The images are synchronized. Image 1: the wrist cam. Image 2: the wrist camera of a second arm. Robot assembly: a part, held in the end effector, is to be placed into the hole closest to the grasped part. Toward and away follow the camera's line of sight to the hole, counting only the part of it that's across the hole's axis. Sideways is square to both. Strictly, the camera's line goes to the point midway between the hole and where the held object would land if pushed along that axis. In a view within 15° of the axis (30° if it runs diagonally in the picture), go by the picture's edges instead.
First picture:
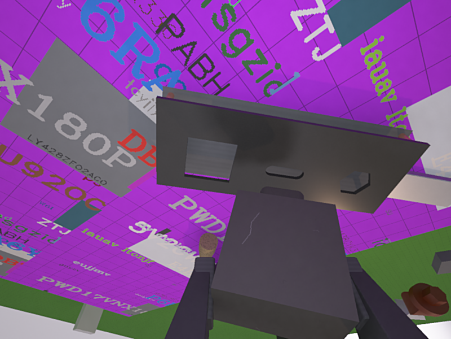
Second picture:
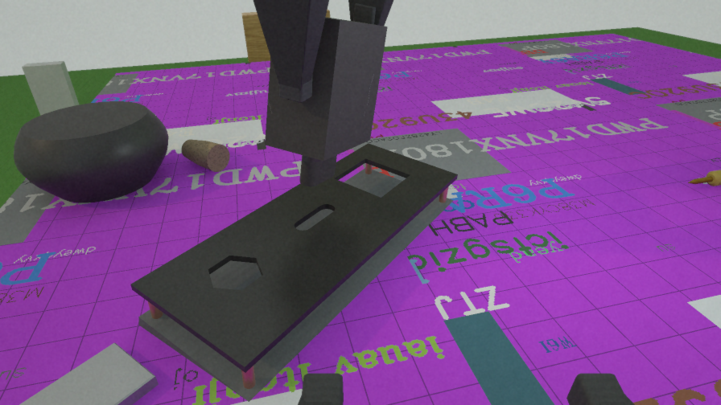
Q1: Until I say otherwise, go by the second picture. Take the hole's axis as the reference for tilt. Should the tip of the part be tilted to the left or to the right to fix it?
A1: The tip should be tilted to the right.
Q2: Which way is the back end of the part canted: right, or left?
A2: It's canted right.
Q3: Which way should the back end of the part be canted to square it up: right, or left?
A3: It should be canted left.
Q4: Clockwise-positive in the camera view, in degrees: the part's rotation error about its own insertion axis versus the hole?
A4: -10°
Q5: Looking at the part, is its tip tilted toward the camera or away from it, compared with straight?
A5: toward
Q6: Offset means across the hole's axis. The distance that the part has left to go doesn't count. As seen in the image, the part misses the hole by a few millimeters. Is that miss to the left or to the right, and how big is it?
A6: To the right, 1.3 mm
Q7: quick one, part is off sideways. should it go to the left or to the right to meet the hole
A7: to the left
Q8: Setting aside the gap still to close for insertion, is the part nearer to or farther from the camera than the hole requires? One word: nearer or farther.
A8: farther
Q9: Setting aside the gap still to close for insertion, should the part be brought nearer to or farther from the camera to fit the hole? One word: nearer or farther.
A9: nearer
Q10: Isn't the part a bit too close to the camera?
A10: No
